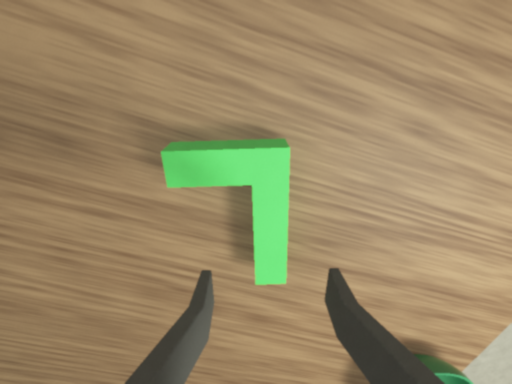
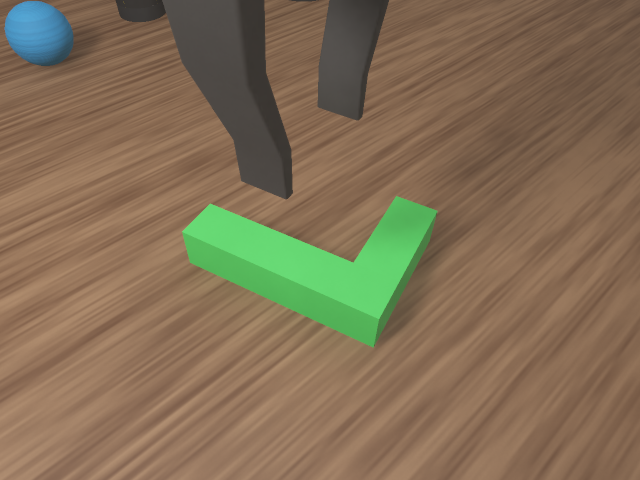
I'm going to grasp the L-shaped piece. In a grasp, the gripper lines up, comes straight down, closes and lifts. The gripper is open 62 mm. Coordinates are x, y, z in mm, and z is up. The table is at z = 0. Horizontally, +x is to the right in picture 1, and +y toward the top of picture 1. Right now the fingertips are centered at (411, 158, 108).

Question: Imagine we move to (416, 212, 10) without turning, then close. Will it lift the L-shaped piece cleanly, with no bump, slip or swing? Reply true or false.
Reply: false

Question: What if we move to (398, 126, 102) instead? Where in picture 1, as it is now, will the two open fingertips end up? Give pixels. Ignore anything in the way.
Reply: (196, 320) and (297, 318)

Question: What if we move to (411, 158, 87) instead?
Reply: (217, 262) and (317, 260)
